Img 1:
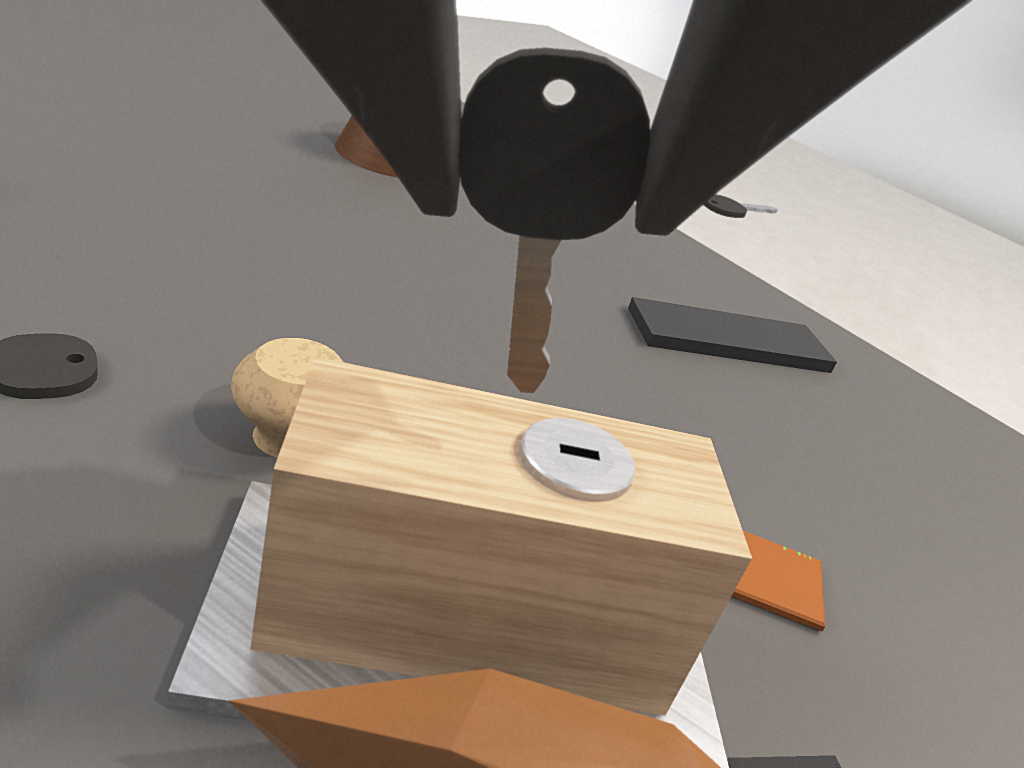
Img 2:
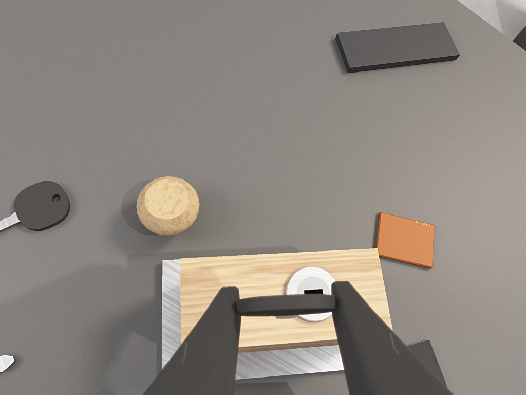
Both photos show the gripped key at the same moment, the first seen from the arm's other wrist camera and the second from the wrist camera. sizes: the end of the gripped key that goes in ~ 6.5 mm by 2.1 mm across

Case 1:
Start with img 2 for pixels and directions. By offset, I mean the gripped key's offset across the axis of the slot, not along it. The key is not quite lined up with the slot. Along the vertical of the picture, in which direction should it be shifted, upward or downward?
Upward
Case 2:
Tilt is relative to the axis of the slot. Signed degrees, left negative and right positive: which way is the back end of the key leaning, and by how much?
-10°
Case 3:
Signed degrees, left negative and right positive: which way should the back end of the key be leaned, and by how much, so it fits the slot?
+10°
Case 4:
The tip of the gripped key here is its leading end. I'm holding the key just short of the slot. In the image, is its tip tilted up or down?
Up
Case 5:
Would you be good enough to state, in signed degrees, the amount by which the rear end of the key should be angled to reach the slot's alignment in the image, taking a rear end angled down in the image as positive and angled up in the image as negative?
-4°
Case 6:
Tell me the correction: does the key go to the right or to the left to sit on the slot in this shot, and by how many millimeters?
To the right, 13.1 millimeters
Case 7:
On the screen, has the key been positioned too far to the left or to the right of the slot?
It has been positioned too far to the left.
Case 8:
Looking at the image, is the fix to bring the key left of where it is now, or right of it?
The fix is to bring it right.
